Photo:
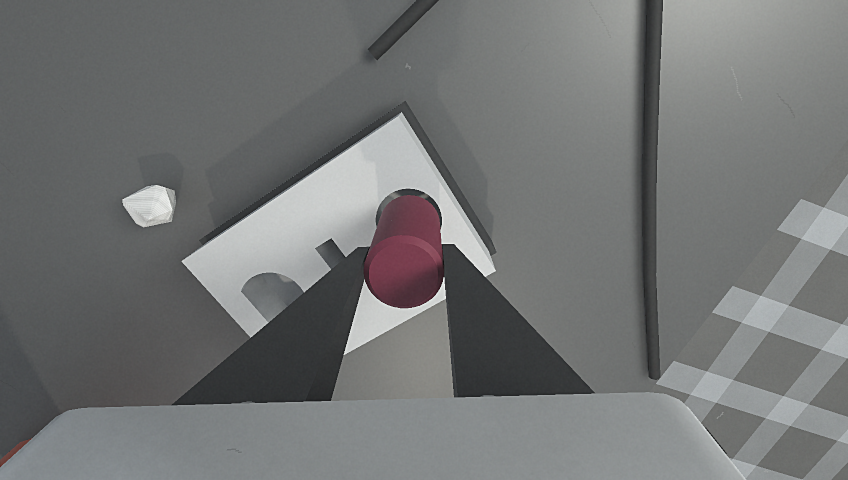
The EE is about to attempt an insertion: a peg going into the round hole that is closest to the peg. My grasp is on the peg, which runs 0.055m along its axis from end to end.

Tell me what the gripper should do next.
It's lined up and straight, so guide it straight in.

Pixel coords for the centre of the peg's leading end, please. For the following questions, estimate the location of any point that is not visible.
(409, 223)

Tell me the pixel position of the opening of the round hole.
(408, 221)

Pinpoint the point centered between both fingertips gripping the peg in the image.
(406, 250)

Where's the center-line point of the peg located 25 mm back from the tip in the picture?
(407, 242)

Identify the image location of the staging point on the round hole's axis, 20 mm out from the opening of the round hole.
(406, 236)

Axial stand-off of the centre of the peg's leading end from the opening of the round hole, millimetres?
0.2 mm

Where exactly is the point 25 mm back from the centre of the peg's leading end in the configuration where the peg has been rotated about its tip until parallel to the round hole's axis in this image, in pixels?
(407, 242)

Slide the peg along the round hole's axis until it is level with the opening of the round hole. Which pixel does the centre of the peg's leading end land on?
(409, 222)
